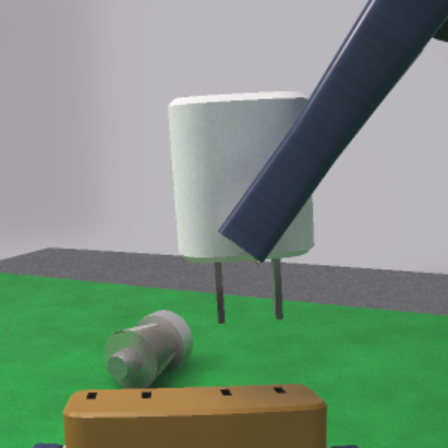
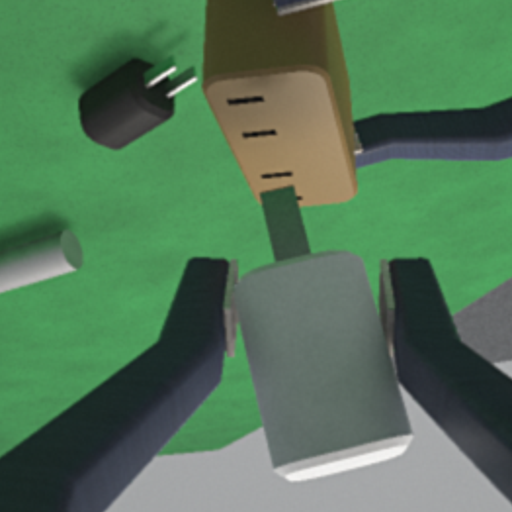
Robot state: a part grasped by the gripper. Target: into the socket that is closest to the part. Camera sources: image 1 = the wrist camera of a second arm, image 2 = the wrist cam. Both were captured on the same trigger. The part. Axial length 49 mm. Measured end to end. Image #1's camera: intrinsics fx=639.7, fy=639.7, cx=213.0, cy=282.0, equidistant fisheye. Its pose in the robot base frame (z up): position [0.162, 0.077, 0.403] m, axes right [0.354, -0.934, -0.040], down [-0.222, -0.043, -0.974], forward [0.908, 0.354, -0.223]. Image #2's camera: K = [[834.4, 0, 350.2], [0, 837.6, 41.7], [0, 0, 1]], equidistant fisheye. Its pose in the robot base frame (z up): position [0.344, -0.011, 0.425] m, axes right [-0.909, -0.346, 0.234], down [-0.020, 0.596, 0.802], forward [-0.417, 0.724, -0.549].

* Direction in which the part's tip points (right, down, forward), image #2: [-0.25, -0.81, 0.52]
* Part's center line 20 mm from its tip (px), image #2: (304, 305)
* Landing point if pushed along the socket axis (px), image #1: (250, 396)
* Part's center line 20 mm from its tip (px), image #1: (245, 229)
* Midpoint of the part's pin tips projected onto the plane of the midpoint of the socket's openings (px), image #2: (277, 118)
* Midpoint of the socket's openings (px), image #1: (252, 391)
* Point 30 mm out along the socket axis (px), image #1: (252, 263)
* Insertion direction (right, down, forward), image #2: [-0.06, -0.81, 0.59]
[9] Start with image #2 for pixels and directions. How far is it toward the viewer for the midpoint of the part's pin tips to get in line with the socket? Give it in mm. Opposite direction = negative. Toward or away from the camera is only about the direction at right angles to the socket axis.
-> 0
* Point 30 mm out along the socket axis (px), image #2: (253, 264)
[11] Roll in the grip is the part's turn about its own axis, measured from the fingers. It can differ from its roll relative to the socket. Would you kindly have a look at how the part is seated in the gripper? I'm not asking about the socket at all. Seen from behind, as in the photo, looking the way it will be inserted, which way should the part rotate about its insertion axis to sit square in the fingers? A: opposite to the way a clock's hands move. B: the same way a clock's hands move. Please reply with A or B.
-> B
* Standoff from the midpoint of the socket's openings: 18 mm
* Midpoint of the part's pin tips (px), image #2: (279, 202)
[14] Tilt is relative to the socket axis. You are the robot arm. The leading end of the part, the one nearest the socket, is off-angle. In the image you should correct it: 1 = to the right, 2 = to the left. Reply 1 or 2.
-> 1
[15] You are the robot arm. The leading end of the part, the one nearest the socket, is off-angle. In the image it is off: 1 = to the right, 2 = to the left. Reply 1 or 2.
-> 2
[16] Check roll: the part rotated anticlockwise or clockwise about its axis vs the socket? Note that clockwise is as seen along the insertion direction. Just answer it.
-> Clockwise
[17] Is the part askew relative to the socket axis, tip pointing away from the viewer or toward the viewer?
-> Toward
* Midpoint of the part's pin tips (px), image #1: (249, 318)
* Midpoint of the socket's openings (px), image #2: (252, 117)
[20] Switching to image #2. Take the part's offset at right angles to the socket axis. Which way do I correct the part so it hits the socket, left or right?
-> left
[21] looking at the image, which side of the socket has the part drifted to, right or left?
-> right
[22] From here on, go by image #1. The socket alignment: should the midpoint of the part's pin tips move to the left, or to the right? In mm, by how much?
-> 1 mm right
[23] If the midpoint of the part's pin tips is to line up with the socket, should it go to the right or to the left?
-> Right
